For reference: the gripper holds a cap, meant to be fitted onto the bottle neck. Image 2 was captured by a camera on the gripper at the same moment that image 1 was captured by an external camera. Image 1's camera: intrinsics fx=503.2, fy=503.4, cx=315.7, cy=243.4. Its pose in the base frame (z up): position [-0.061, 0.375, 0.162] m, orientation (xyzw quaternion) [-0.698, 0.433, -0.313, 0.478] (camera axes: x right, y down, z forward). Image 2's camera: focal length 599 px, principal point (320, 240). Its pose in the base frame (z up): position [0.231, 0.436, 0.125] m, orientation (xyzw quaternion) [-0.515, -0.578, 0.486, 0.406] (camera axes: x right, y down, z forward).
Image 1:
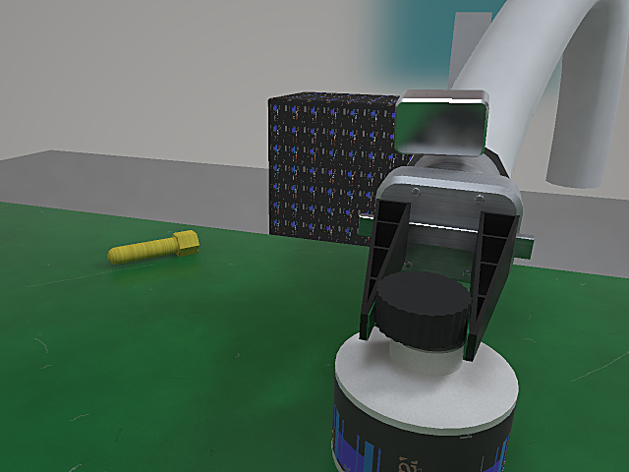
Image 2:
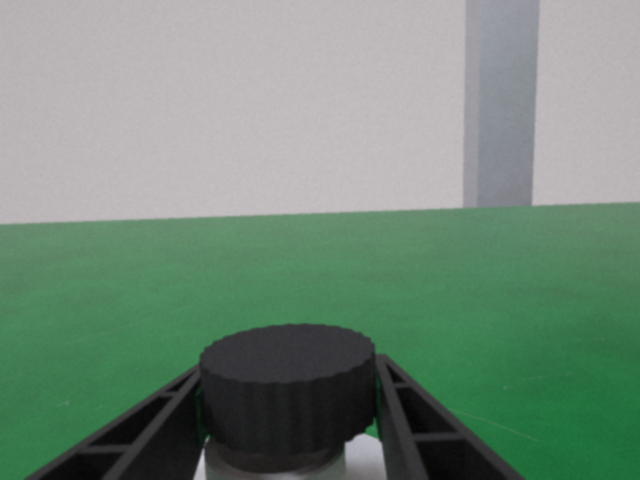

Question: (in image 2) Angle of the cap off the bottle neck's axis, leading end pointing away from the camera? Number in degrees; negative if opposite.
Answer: -3
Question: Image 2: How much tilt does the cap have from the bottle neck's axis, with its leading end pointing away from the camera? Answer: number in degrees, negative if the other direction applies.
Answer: -3
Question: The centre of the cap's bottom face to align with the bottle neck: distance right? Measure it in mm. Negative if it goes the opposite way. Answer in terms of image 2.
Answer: -4
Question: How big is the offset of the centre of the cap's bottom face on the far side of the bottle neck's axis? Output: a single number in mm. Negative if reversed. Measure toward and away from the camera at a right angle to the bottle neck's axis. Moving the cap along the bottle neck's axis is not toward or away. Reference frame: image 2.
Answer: 2
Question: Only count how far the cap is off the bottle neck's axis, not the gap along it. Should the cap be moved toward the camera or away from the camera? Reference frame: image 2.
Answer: toward the camera
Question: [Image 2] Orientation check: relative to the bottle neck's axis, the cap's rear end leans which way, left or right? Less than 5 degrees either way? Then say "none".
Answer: none
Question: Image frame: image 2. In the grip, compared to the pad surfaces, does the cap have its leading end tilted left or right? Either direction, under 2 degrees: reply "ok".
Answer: ok
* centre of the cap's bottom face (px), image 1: (419, 322)
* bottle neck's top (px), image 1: (428, 332)
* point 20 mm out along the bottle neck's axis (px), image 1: (433, 287)
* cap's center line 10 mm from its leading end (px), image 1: (422, 300)
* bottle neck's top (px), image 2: (274, 440)
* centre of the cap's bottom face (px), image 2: (291, 412)
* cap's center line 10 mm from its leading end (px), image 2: (288, 366)
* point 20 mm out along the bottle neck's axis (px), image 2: (270, 349)
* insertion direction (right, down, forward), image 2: [0.03, 0.98, 0.20]
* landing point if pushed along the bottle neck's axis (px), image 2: (292, 434)
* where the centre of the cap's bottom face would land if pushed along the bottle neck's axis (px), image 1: (418, 333)
